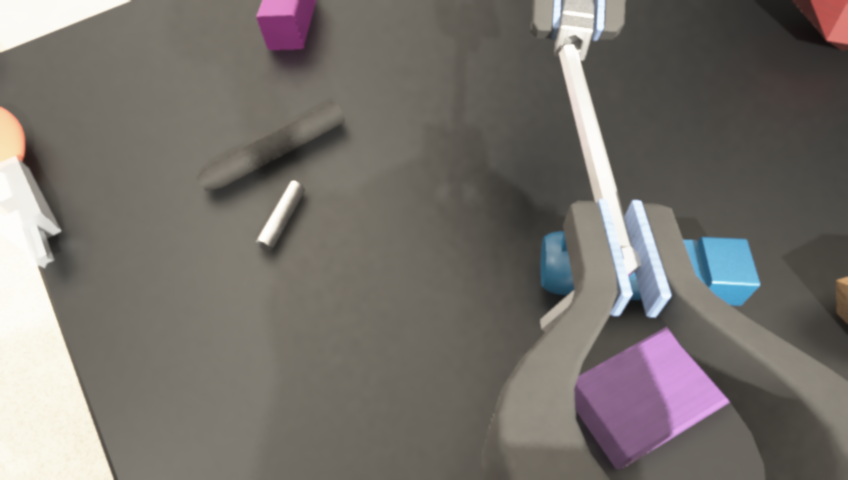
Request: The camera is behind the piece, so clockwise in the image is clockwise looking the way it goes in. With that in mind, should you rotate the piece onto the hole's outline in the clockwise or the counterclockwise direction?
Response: Rotate it in the counterclockwise direction.

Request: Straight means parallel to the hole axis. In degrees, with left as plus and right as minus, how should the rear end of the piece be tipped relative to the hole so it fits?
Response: +12°

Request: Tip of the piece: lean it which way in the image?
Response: Right

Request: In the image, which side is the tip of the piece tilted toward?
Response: Left

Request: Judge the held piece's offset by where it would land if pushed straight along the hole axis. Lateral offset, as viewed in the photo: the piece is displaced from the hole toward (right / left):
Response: Left

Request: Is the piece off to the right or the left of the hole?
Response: It's off to the left.

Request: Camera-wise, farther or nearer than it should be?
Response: Farther

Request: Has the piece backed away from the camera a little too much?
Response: Yes
